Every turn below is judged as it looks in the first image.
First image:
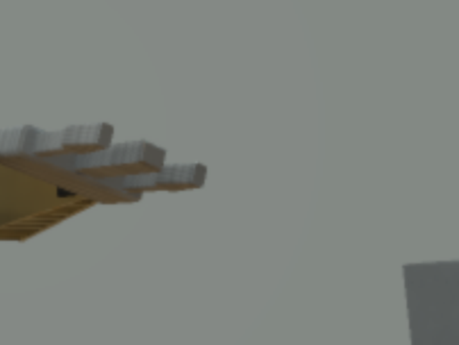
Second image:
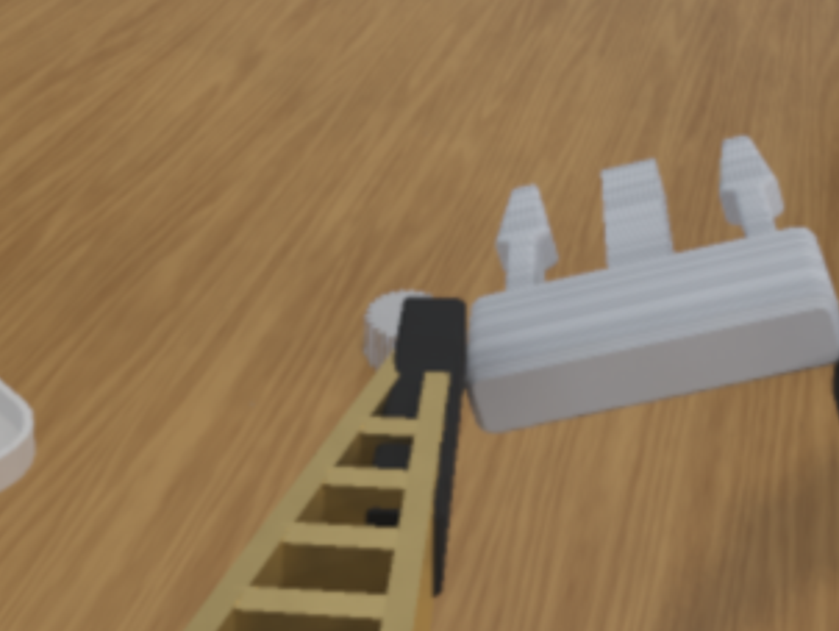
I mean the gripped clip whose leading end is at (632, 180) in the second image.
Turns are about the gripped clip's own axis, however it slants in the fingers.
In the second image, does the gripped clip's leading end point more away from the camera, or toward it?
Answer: away

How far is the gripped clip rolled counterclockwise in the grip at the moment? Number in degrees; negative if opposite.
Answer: -17

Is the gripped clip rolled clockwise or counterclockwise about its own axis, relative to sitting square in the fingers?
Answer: clockwise
